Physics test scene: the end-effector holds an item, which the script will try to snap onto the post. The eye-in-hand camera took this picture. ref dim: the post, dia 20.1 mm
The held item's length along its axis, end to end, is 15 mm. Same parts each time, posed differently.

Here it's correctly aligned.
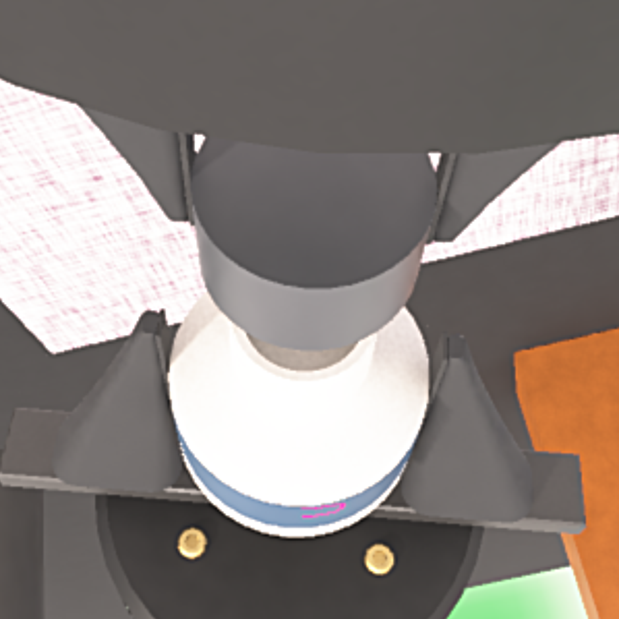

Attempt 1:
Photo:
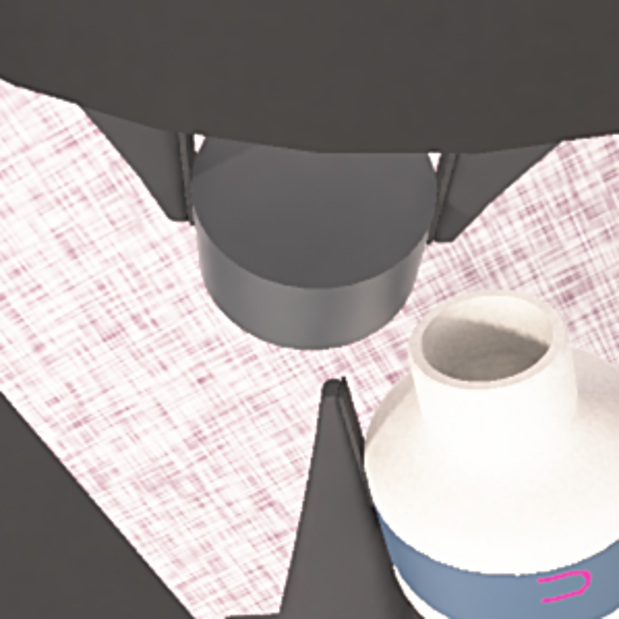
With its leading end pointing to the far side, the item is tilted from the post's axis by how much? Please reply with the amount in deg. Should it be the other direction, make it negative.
27

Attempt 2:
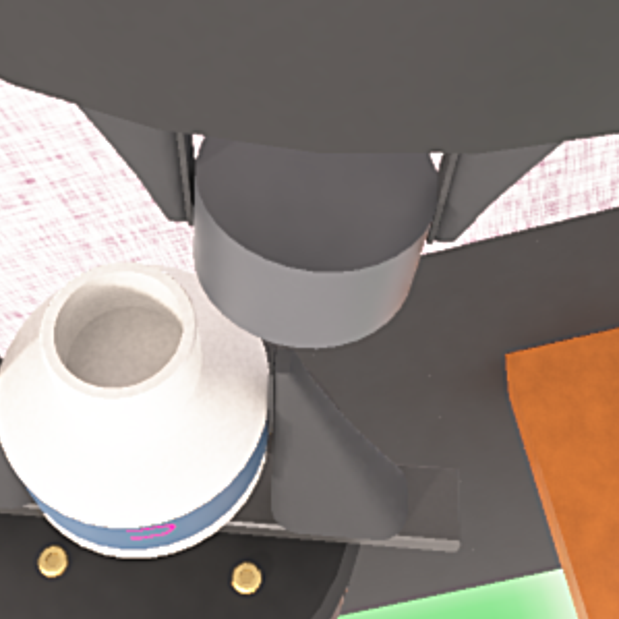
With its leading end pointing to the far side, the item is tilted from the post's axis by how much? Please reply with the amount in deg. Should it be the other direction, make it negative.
-5

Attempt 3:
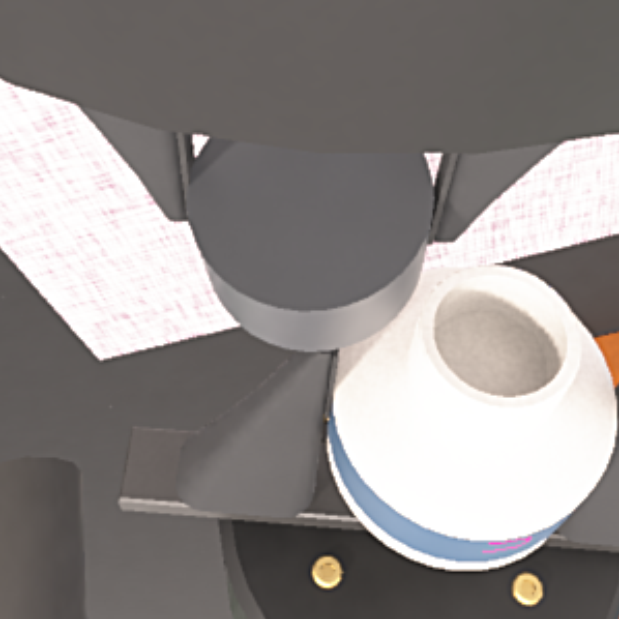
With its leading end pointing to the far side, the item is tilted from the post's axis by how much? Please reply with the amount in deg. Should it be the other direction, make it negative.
10

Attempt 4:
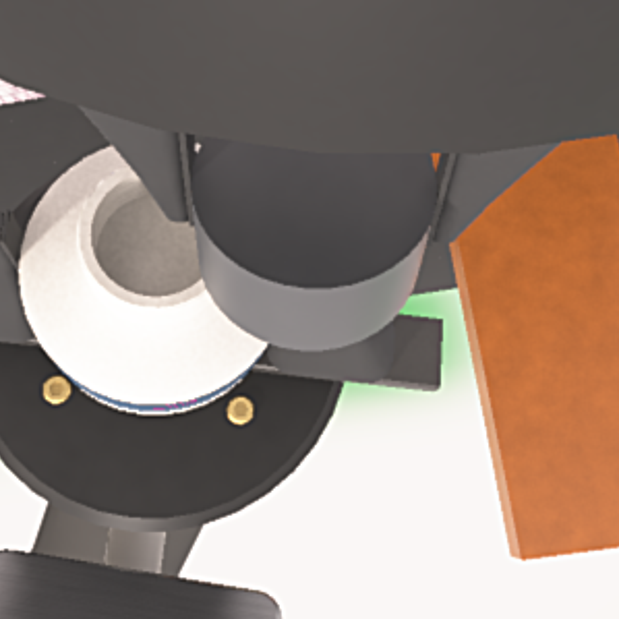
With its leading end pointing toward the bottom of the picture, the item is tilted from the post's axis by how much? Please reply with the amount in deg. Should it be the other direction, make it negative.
17

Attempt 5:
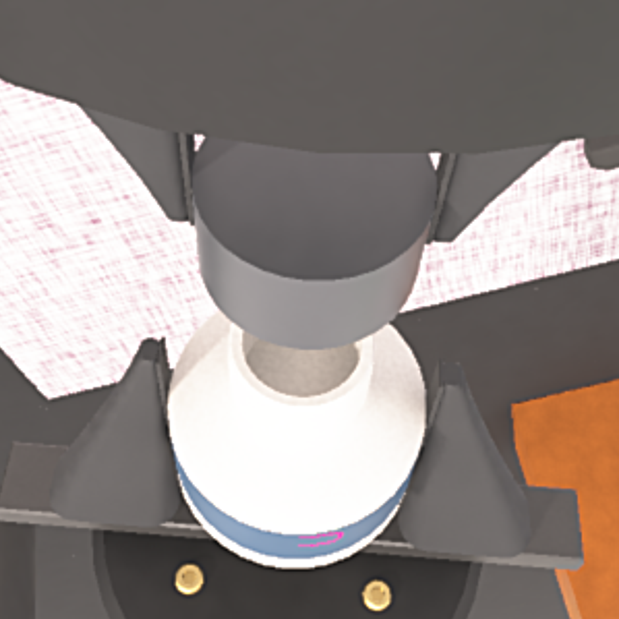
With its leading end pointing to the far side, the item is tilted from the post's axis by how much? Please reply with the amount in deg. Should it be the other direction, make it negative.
0

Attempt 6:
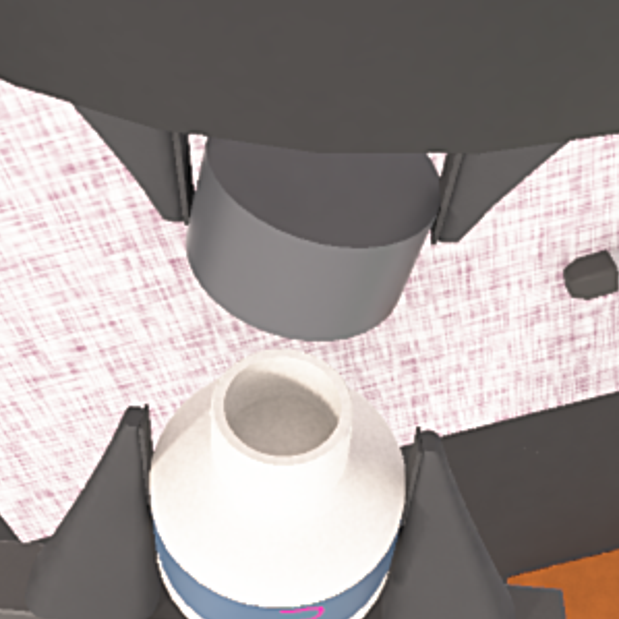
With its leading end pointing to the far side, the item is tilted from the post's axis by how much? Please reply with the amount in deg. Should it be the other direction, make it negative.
-3
